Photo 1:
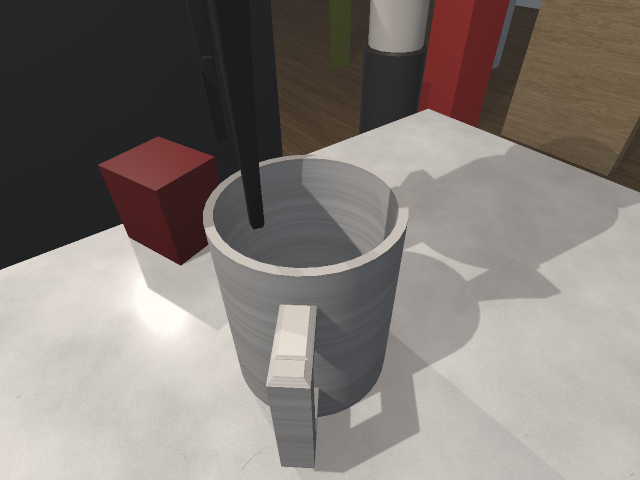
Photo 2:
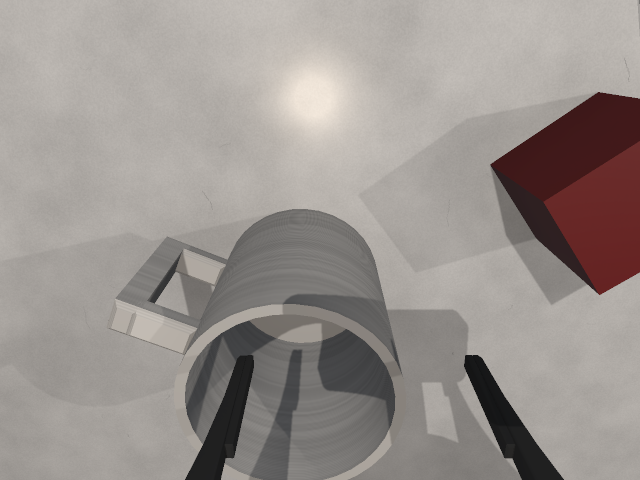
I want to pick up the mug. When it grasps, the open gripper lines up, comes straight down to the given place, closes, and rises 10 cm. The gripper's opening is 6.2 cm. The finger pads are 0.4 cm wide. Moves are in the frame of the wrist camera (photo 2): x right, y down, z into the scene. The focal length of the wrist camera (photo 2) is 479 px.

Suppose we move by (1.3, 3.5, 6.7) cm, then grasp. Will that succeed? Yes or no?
No
